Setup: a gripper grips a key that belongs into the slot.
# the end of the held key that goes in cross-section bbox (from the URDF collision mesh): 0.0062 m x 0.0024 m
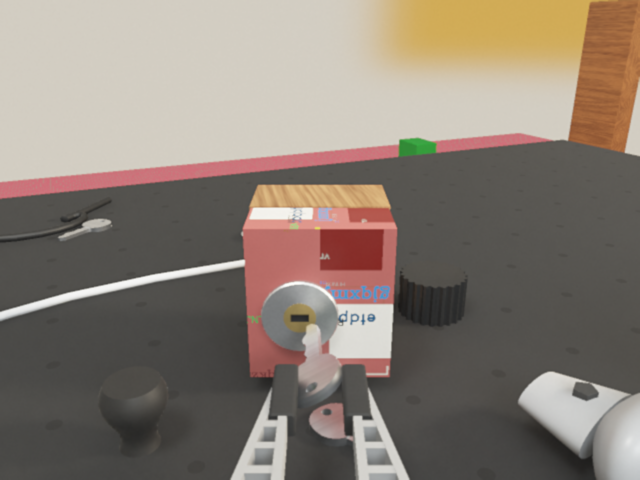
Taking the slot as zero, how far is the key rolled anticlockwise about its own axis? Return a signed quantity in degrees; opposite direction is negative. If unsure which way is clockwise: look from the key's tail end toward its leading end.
30
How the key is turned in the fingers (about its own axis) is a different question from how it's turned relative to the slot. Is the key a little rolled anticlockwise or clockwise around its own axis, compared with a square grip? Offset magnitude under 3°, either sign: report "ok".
Anticlockwise
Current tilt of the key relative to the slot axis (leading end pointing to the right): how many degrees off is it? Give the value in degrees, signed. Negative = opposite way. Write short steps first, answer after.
Leading end at (310, 327)
30 mm back along its center line: (313, 376)
If it were straight, that would be at (309, 376)
The difference has a component of 4.5 px to the right
At about 3.24 px/mm, that's 4.5 / 3.24 = 1.4 mm
Its tail end leans asin(1.4 / 30) = 3° that way, so its leading end points to the left
So: -3
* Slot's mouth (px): (299, 318)
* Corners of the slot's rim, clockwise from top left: (290, 314), (309, 314), (309, 321), (290, 321)
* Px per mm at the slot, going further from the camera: 2.4
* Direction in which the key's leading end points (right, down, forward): [-0.05, -0.35, 0.93]
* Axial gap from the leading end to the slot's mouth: 6.7 mm
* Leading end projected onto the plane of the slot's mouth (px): (310, 318)
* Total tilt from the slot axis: 3°
